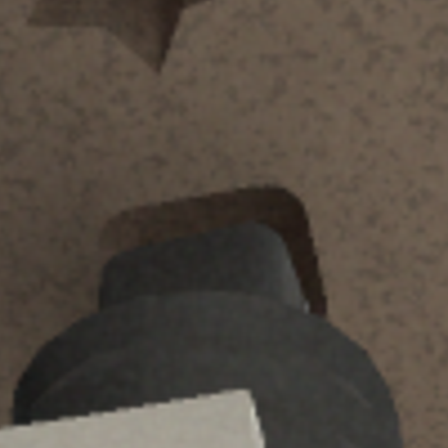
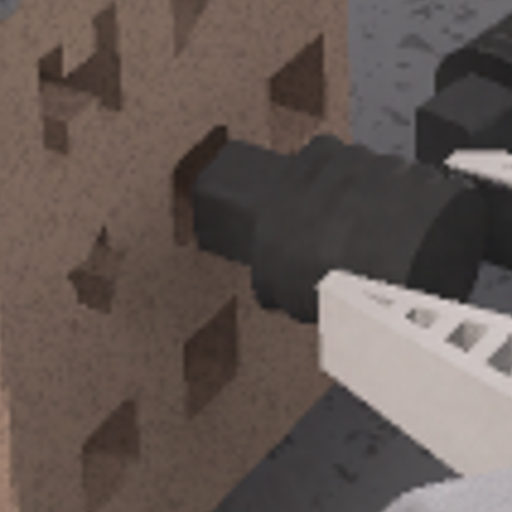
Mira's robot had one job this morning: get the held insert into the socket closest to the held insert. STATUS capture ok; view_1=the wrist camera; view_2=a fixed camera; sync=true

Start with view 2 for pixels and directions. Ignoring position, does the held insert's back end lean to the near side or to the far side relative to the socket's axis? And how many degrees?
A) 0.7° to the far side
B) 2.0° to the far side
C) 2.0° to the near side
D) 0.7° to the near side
B
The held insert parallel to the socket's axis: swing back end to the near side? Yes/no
Yes
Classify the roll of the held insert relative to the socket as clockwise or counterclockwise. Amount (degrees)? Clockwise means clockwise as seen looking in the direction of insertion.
5.2° counterclockwise
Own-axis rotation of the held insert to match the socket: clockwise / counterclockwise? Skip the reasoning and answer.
Clockwise
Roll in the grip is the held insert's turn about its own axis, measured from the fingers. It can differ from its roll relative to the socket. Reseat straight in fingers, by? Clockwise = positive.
+5.2°
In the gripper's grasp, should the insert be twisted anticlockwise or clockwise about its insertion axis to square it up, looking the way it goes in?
Clockwise
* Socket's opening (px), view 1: (215, 276)
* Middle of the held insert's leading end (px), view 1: (210, 300)
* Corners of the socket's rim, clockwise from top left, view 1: (88, 215), (298, 177), (334, 332), (139, 366)
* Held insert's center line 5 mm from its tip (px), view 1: (209, 352)
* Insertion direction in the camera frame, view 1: [-0.01, -0.44, 0.90]
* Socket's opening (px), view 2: (201, 185)
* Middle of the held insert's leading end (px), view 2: (216, 193)
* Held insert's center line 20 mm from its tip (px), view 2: (346, 238)
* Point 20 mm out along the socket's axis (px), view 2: (329, 227)
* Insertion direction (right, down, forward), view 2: [-0.83, -0.22, 0.51]
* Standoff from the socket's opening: 2 mm
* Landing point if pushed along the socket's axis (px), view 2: (201, 188)
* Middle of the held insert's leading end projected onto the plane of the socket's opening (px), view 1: (209, 277)
